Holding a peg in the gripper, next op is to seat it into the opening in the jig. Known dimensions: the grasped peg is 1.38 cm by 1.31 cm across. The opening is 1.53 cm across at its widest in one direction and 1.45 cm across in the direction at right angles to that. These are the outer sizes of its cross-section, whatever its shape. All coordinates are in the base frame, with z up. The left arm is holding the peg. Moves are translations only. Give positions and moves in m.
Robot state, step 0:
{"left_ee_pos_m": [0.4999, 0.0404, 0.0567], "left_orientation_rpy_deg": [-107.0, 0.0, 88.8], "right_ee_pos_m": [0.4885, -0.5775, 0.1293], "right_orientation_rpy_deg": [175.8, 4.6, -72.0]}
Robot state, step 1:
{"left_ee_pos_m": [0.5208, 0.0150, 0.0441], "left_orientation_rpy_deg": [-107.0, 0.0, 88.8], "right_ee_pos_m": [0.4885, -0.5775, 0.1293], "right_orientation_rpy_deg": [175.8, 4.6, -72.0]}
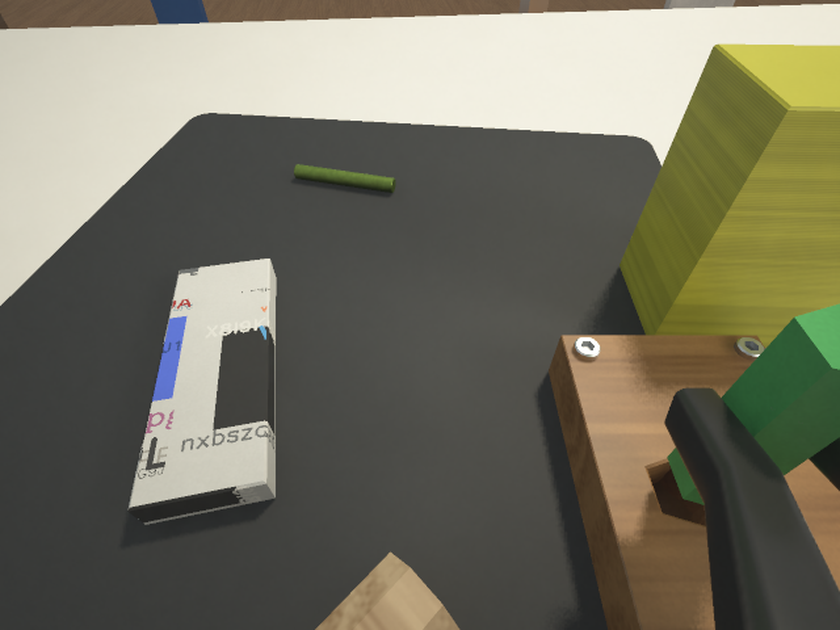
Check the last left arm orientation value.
[-107.0, 0.0, 88.8]
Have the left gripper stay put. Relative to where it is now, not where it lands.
[0.0000, 0.0000, 0.0000]
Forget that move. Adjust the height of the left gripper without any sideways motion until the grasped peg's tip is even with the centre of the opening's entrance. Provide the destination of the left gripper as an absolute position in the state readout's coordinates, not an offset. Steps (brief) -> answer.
Now at [0.5208, 0.0150, 0.0441]
Move by [0.0000, 0.0000, -0.0078]
x: 0.5208 + 0.0000 = 0.5208
y: 0.0150 + 0.0000 = 0.0150
z: 0.0441 - 0.0078 = 0.0363
Final answer: [0.5208, 0.0150, 0.0363]
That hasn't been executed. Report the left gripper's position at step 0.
[0.4999, 0.0404, 0.0567]
